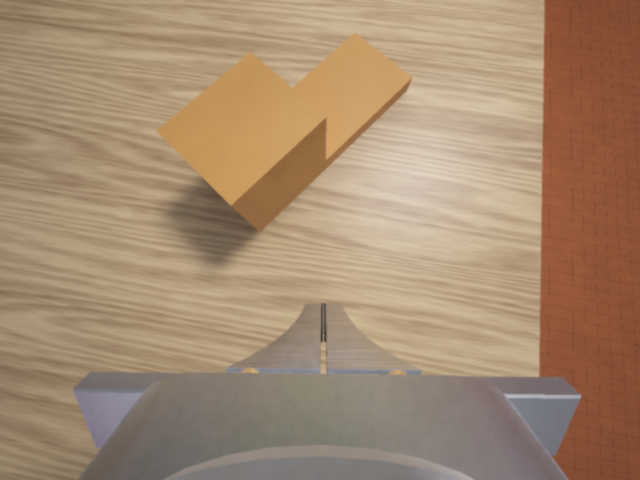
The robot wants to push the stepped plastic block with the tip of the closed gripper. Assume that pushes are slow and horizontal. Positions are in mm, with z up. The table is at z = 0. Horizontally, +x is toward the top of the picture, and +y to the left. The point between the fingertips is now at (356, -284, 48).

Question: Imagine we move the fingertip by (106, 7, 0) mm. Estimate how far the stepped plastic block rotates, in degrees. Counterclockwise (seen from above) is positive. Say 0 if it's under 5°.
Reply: 23

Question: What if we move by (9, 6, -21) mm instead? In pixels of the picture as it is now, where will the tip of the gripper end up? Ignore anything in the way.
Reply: (310, 286)

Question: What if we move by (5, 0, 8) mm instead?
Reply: (323, 296)

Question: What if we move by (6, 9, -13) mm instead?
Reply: (304, 293)
